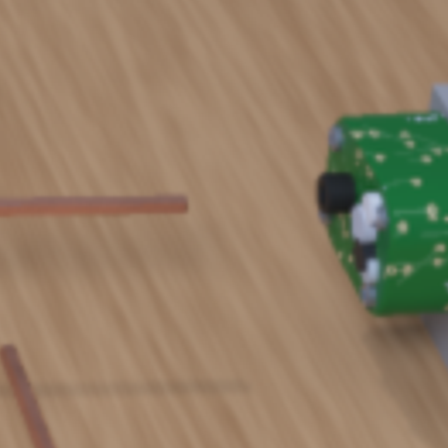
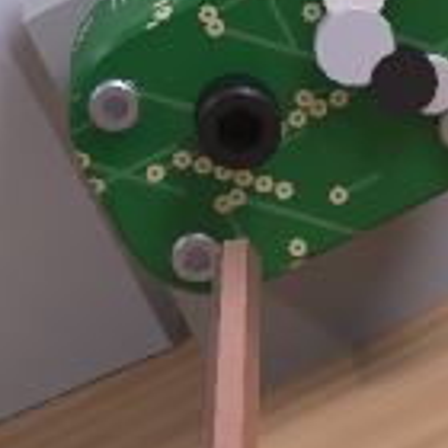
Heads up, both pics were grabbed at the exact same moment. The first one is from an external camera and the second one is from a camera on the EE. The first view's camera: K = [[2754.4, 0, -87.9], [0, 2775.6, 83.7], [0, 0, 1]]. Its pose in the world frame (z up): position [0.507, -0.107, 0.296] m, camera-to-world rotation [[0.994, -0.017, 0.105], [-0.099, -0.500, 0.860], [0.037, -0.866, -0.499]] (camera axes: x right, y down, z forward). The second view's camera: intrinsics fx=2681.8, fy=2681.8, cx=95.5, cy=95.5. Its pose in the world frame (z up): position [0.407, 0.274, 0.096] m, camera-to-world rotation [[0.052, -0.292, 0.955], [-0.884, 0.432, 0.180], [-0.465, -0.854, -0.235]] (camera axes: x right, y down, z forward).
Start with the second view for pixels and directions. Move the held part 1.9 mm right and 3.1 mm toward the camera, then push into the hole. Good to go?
Not yet. Tilt the held part's tail end 4 degrees right, pivoting on its tip. Twist it 22 degrees counterclockwise, as seen from its tail end. Then make that move, and slide it straight in.
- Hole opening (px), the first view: [321, 194]
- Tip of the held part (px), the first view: [186, 204]
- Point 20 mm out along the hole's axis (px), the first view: [214, 200]
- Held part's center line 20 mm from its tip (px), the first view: [77, 205]
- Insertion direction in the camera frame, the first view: [0.99, -0.05, 0.15]
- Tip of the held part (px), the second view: [237, 256]
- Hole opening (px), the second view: [239, 130]
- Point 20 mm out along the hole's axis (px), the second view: [252, 199]
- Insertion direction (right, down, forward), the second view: [0.00, -0.27, 0.96]
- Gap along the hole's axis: 24.3 mm
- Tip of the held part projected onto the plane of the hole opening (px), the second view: [223, 167]
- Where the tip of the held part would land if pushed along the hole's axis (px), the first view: [315, 197]
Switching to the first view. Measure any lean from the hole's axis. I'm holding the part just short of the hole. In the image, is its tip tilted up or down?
Down
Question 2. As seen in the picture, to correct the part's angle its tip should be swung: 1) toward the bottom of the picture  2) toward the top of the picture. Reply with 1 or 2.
2
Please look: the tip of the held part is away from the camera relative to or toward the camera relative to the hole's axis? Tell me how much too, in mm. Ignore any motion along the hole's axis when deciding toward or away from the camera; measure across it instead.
3.6 mm away
